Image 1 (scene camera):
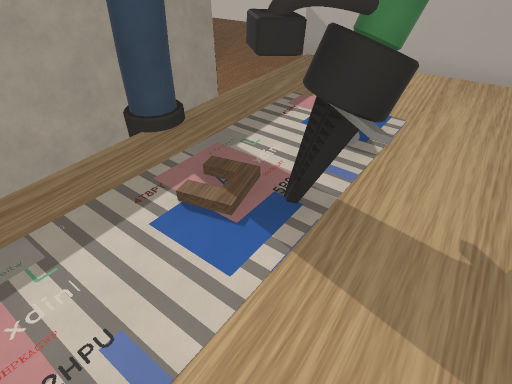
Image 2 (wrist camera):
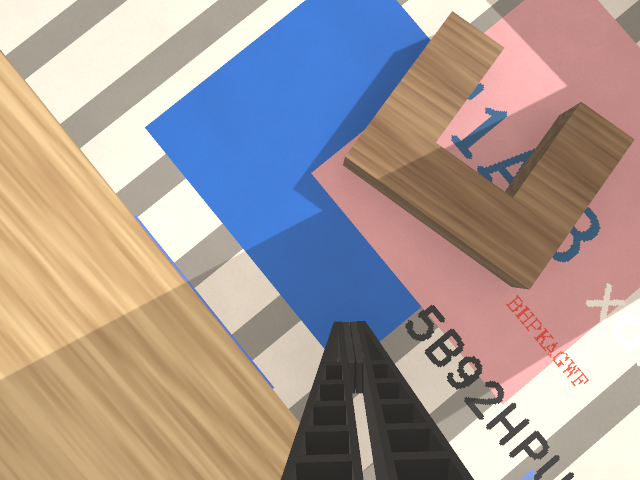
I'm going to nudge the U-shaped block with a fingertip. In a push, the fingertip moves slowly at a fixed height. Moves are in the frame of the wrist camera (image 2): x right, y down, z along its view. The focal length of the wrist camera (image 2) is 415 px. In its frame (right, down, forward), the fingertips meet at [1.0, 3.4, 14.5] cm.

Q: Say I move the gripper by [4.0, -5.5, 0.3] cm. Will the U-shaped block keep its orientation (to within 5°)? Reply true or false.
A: true

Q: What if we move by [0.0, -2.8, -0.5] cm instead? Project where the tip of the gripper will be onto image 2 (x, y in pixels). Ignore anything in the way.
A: [350, 255]

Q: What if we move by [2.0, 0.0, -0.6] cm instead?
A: [409, 340]

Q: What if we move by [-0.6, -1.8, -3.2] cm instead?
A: [336, 297]

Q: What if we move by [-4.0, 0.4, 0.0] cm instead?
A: [233, 348]
